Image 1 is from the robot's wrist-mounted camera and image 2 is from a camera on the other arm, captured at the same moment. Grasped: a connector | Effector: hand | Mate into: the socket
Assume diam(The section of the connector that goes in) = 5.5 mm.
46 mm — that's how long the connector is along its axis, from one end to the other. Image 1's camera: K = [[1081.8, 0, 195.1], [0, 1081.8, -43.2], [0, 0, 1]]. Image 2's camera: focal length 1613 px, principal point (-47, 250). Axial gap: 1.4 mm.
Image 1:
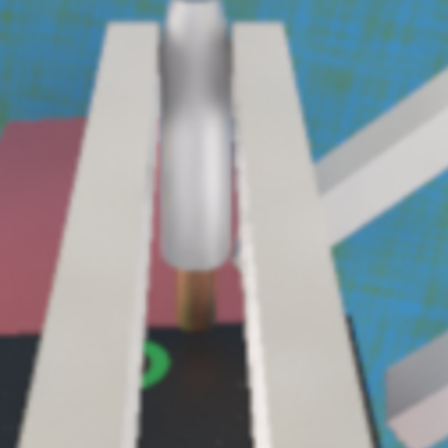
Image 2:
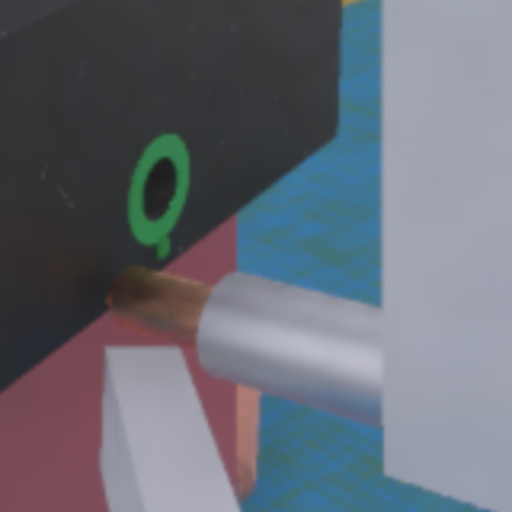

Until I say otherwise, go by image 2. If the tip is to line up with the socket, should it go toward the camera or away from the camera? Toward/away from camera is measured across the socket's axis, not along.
away
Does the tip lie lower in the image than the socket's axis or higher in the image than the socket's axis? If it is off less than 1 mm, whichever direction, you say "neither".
lower
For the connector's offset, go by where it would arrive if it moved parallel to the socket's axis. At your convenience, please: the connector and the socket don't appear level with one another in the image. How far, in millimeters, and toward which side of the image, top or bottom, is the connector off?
Toward the bottom, 9.8 mm
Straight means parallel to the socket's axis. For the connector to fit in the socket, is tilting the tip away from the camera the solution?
No
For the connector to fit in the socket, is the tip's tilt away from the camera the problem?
Yes
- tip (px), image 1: (195, 323)
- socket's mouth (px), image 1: (128, 365)
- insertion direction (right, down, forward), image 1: [0.06, 0.96, 0.26]
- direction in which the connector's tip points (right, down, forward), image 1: [0.00, 0.95, 0.30]
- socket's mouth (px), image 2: (159, 189)
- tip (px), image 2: (121, 294)
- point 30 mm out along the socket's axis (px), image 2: (485, 268)
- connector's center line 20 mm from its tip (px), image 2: (324, 351)
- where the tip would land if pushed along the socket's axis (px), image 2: (108, 290)
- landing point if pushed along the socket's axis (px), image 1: (196, 332)
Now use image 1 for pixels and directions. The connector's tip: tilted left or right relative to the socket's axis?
left
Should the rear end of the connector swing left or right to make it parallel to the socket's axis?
left
